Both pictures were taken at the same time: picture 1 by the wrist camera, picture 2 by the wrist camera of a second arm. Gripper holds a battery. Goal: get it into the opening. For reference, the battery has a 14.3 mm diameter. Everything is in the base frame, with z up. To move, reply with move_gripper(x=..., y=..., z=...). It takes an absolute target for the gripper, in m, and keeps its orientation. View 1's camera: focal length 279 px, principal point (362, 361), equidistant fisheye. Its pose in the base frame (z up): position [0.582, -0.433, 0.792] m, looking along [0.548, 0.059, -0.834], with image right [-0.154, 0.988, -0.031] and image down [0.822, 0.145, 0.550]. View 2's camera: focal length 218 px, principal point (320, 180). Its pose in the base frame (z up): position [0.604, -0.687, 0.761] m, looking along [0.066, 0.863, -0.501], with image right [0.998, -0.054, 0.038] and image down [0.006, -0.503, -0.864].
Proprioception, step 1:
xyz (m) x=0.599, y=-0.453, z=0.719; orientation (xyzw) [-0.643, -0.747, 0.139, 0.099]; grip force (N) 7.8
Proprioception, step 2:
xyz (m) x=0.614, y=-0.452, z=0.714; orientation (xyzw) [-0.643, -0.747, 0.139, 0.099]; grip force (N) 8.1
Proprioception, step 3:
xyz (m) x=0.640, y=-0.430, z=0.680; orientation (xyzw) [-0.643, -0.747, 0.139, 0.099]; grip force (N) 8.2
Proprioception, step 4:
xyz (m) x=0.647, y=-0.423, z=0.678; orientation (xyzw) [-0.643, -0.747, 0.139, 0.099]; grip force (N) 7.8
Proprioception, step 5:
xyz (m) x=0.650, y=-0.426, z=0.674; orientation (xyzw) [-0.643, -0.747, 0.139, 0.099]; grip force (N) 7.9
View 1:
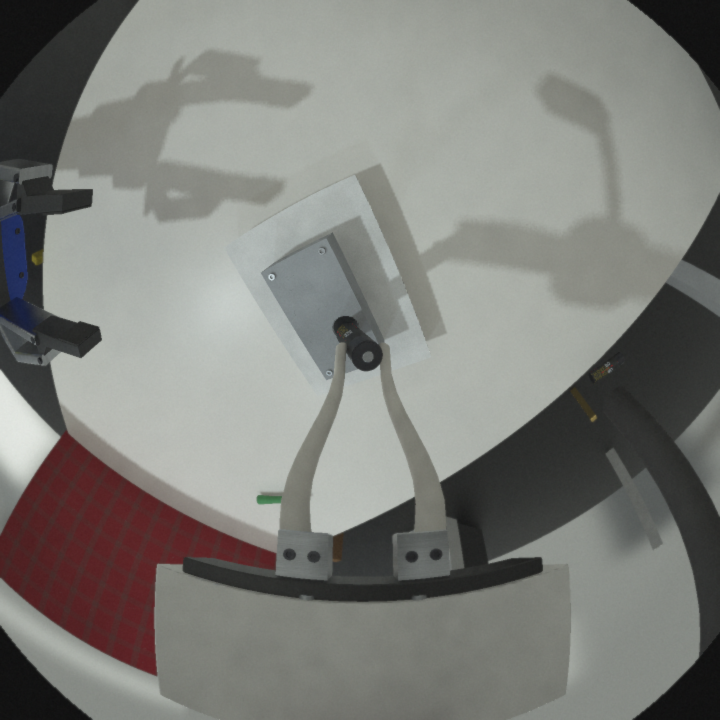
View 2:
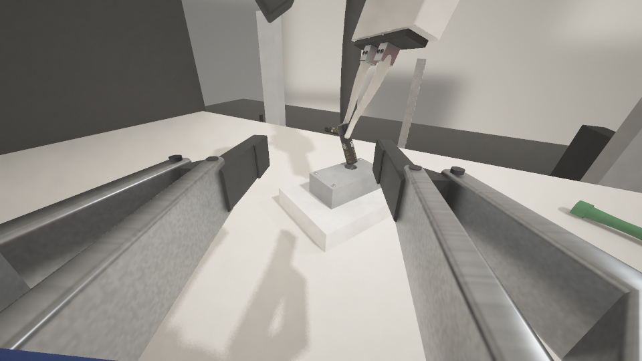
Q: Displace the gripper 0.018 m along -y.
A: move_gripper(x=0.650, y=-0.444, z=0.674)
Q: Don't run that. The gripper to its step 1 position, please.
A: move_gripper(x=0.599, y=-0.453, z=0.719)
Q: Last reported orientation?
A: [-0.643, -0.747, 0.139, 0.099]
